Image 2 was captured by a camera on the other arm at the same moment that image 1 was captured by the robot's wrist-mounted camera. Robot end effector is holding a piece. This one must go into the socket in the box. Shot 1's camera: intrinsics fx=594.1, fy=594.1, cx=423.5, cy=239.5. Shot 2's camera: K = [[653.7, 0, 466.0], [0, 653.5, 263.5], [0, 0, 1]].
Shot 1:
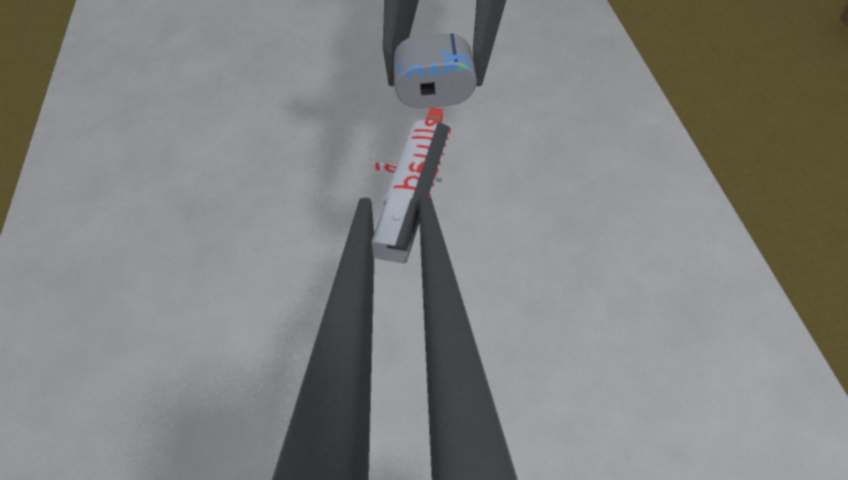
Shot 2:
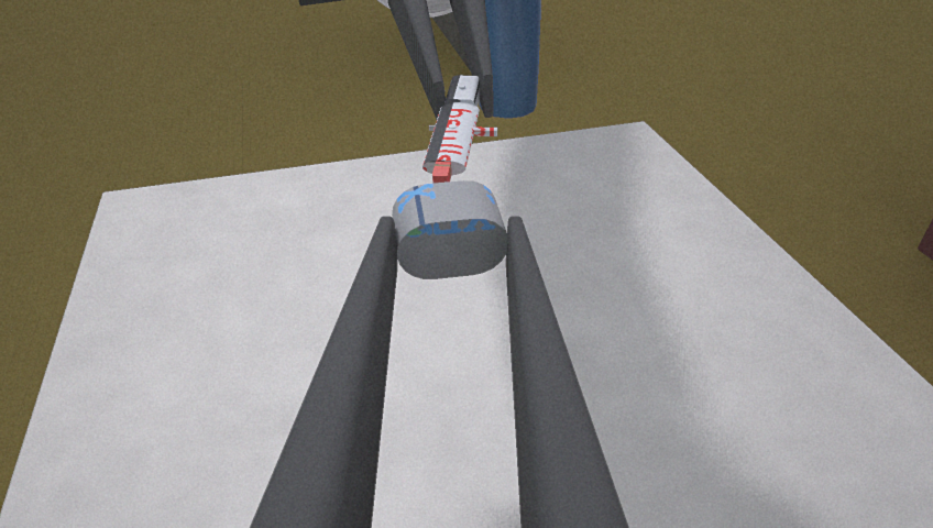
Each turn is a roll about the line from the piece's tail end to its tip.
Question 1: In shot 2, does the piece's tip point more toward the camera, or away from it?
Toward
